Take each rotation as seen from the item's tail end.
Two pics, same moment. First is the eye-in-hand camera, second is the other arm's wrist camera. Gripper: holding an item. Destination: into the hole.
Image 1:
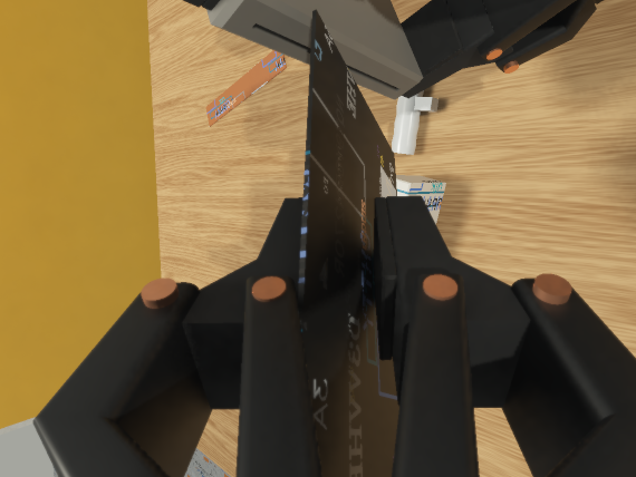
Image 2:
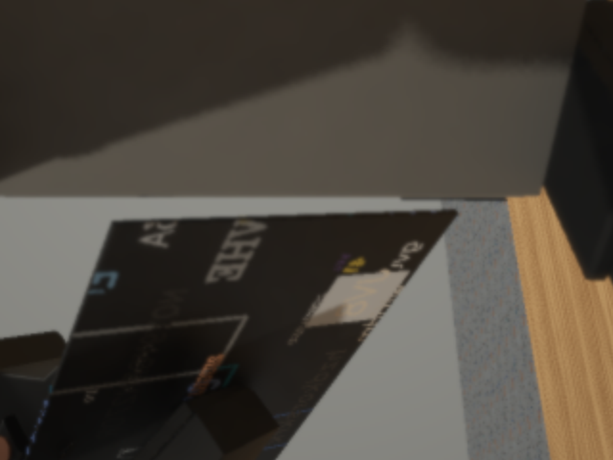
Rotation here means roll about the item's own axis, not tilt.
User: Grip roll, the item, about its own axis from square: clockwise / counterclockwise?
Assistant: counterclockwise
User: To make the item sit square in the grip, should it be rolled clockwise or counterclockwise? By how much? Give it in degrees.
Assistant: clockwise, 22 degrees
